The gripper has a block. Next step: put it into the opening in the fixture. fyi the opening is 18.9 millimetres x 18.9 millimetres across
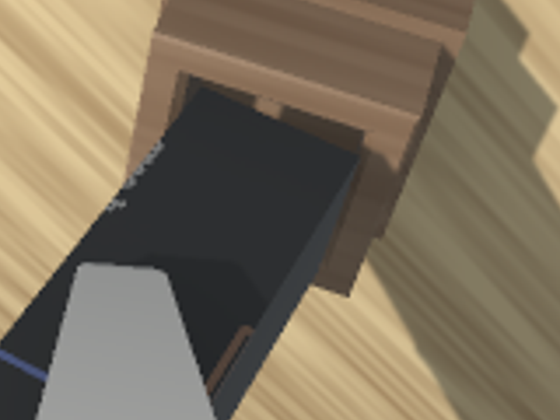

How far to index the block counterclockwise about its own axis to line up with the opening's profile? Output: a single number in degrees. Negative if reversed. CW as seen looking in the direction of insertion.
0
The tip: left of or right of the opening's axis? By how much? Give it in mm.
Right, 1 mm
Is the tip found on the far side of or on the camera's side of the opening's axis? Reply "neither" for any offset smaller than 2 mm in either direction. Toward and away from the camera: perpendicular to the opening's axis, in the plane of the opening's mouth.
neither
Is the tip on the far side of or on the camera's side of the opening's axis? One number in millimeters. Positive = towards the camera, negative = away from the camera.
1
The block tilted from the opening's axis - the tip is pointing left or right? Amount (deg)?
Right, 9 degrees
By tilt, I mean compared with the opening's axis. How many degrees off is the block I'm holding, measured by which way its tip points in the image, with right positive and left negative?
9°
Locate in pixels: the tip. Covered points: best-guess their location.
x=263, y=179
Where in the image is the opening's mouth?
x=255, y=174
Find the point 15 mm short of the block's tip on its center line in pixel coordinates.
x=203, y=267
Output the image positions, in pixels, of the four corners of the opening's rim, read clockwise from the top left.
x=186, y=80, x=364, y=138, x=319, y=261, x=157, y=207
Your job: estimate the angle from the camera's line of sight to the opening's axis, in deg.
43 degrees
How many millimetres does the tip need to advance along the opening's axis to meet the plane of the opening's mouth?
2 mm
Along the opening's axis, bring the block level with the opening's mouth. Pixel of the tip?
x=267, y=169
